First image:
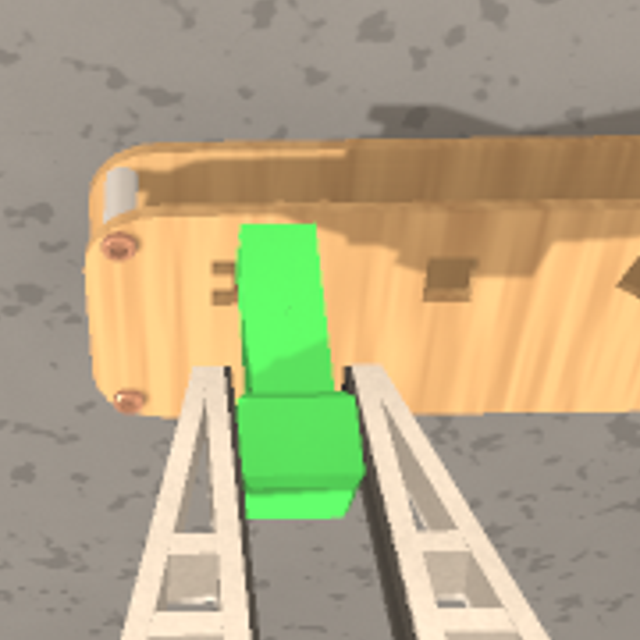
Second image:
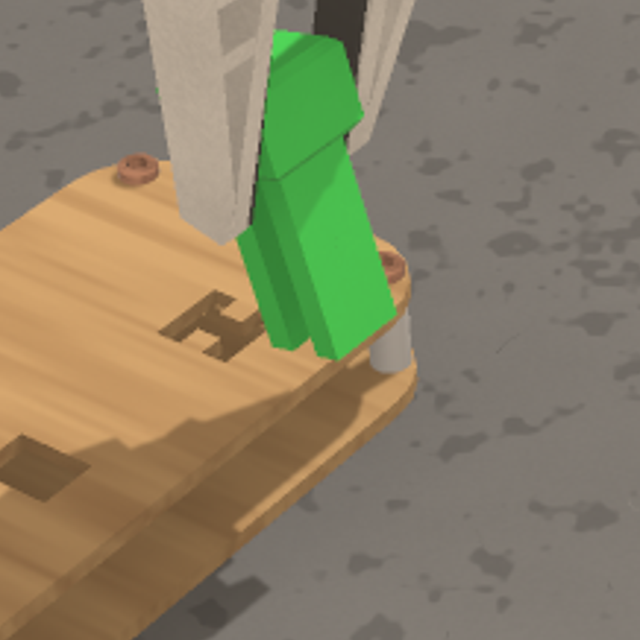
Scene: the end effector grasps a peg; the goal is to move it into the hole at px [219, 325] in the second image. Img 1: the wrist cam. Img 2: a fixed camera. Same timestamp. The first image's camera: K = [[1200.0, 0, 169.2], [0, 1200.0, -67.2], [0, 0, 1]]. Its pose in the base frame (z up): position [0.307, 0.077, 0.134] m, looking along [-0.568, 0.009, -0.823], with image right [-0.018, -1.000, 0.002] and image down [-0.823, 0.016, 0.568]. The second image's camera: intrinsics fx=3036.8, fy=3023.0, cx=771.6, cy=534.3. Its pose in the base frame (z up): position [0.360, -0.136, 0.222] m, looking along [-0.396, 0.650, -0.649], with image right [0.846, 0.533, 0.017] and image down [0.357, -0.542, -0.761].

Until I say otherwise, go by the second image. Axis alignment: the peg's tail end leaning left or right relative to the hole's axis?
left

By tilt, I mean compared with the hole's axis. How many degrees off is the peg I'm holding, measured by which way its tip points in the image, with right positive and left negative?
11°

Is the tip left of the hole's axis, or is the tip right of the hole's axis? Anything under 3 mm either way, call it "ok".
right

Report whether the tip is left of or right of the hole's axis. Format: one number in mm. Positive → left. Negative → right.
-12.5

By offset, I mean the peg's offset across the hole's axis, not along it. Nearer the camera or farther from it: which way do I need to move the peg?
Farther from it.

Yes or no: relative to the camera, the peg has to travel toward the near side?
No

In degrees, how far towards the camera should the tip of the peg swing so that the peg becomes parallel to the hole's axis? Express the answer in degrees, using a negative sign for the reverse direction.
-9

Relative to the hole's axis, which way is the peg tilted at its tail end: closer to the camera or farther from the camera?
farther
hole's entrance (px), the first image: [244, 282]
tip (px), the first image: [274, 241]
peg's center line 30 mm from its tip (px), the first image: [295, 474]
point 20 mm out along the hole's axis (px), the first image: [252, 401]
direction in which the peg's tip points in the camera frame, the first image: [-0.02, -0.75, 0.66]
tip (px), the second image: [334, 330]
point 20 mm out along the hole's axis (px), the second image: [201, 179]
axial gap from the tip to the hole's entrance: 9.5 mm
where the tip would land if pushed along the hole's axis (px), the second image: [341, 399]
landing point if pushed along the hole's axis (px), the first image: [269, 189]
